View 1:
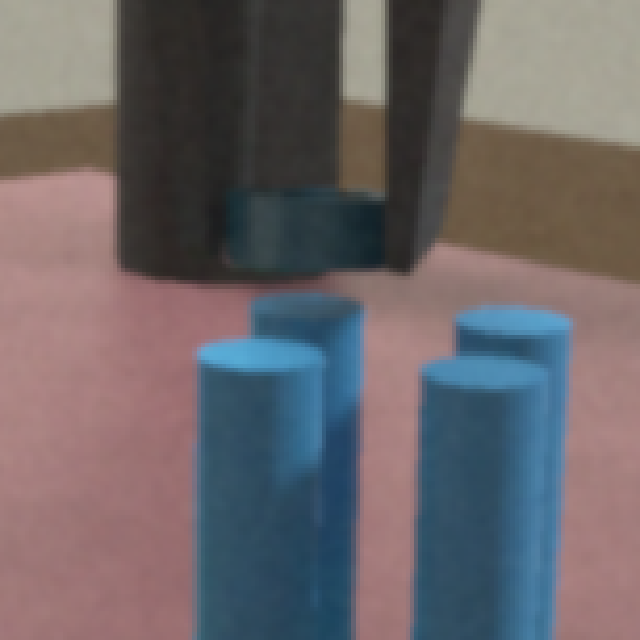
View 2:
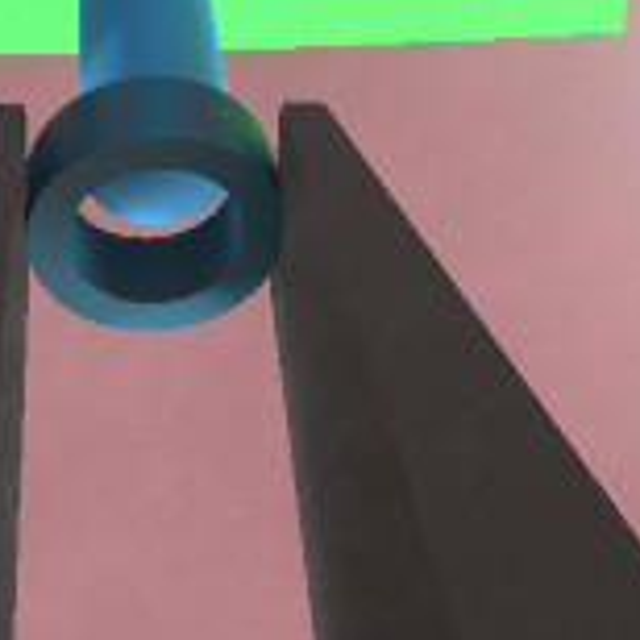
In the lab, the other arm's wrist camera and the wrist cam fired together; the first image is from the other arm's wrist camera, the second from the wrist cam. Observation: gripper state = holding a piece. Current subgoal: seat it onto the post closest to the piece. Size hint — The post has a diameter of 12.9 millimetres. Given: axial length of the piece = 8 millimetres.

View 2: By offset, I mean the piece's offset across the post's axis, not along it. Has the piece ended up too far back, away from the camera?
No

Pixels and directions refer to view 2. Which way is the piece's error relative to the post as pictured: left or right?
Left

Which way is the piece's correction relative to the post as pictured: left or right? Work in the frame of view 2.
Right

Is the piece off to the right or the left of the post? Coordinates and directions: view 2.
It's off to the left.

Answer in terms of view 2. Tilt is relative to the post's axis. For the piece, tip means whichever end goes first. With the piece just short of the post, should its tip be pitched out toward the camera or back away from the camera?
Back away from the camera

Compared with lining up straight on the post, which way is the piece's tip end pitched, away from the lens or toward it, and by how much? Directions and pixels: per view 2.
Toward the lens, 7°

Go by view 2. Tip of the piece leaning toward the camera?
Yes
